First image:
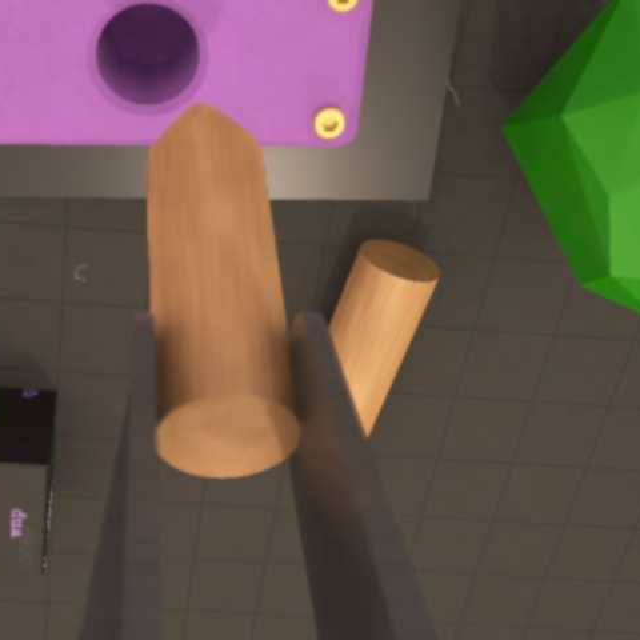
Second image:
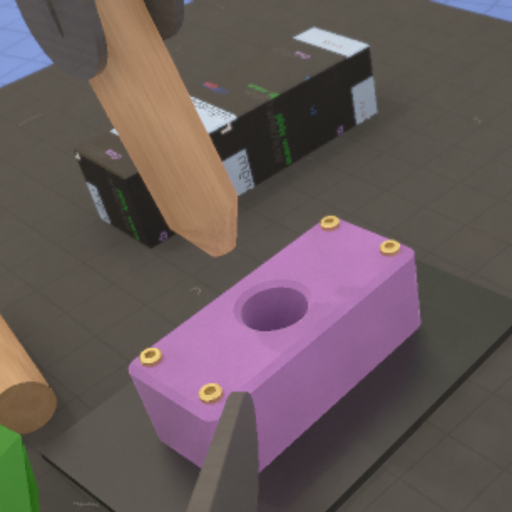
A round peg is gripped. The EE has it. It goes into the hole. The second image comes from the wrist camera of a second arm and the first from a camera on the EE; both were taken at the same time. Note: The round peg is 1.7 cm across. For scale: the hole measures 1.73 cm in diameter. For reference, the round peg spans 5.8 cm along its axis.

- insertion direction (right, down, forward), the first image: [-0.01, -0.53, 0.85]
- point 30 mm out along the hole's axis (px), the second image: x=246, y=202
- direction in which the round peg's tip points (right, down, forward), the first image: [-0.03, -0.76, 0.65]
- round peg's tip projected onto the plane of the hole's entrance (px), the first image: x=194, y=73

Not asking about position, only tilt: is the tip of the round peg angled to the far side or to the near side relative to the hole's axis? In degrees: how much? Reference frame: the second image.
near side, 14.2°

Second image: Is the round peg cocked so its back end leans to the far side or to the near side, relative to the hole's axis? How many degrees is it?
far side, 14.2°

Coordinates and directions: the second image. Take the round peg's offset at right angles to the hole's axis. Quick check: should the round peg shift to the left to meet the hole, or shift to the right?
It should shift to the right.
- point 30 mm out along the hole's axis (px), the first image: x=149, y=125
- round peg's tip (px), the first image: x=200, y=119
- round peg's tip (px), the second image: x=223, y=249
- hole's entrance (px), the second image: x=273, y=304
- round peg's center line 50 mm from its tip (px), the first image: x=223, y=383
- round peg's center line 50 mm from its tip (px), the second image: x=110, y=31

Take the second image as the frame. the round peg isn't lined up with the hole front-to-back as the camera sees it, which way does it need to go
back, away from the camera

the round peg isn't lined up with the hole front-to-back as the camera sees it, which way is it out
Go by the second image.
forward, toward the camera
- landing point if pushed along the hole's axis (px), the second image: x=243, y=318
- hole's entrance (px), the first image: x=147, y=58

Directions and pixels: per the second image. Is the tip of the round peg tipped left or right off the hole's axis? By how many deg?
right, 10.9°

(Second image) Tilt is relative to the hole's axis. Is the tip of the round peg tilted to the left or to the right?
The tip is tilted to the right.

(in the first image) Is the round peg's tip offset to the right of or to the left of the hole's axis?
right

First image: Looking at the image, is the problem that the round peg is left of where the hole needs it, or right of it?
It's right of it.
